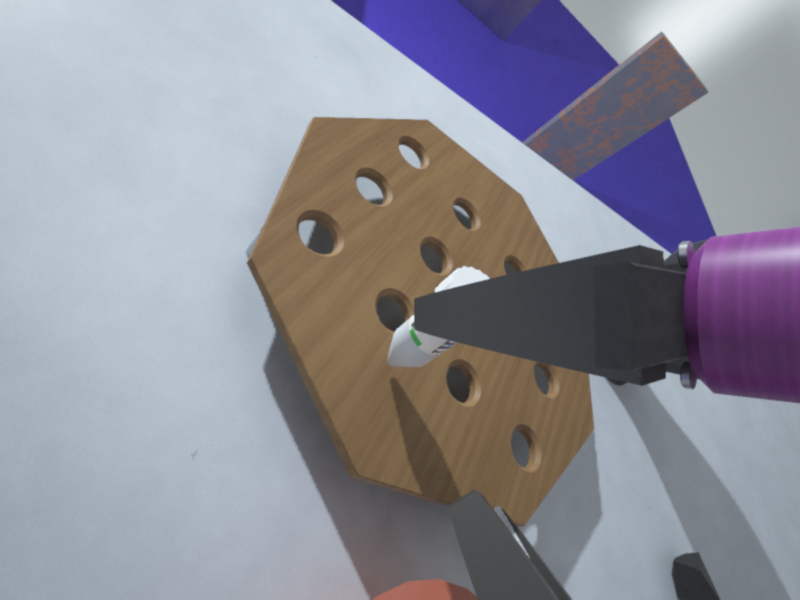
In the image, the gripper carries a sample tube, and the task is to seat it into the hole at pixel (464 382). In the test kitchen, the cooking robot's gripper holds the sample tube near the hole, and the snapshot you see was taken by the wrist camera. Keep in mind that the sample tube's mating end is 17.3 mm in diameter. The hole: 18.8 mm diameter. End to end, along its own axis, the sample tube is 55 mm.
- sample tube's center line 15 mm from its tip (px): [411, 346]
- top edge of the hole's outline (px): [456, 363]
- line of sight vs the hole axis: 47°
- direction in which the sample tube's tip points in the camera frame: [-0.51, 0.48, 0.71]
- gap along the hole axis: 4 mm
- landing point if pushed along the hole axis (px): [386, 364]
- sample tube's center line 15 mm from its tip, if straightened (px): [414, 351]
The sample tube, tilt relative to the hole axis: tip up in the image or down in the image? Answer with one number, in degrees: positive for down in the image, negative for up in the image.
8
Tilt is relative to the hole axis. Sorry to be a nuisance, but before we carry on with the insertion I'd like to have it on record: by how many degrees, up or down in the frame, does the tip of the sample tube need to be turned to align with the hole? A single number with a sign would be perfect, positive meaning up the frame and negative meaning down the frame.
+8°
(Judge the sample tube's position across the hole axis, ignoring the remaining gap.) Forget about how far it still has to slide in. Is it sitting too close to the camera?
Yes
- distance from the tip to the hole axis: 45 mm
